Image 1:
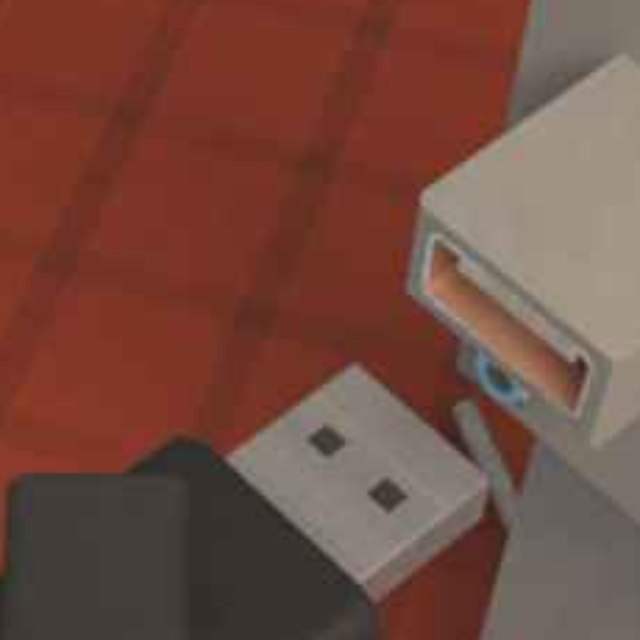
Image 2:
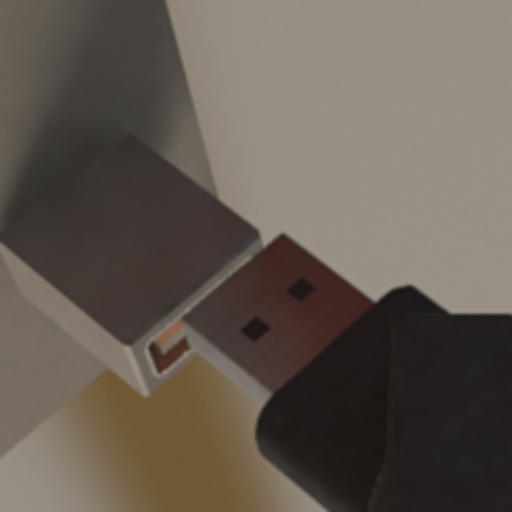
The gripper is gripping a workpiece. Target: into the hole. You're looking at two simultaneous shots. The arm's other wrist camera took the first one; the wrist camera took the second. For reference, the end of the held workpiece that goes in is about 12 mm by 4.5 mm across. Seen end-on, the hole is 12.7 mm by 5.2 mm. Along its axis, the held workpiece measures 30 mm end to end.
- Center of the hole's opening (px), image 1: (504, 324)
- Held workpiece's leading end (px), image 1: (419, 438)
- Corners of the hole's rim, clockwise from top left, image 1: (434, 234), (590, 362), (574, 415), (424, 290)
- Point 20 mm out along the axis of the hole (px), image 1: (258, 508)
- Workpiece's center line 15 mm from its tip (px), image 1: (243, 573)
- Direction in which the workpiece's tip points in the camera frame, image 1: [0.75, -0.57, 0.34]
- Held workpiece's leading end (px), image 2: (235, 287)
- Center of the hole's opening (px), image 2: (204, 316)
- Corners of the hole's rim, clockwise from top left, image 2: (146, 345), (250, 257), (259, 290), (158, 376)
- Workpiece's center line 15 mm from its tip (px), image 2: (361, 386)
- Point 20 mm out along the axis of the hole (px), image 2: (362, 442)
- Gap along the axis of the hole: 5.0 mm
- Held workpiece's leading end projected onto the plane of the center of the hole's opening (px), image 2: (195, 256)
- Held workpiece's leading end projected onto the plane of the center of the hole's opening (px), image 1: (475, 396)

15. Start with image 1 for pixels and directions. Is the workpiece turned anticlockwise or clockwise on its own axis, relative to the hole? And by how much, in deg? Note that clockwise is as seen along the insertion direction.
0°

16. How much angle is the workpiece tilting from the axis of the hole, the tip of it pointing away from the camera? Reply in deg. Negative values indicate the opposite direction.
0

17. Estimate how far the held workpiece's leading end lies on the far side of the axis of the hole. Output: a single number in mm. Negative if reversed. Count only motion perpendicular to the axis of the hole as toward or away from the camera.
+7.9

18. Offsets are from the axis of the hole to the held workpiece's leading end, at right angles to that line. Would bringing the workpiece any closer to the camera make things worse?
No

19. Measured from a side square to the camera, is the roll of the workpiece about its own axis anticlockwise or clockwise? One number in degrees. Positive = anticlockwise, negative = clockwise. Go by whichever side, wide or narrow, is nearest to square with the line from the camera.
+23
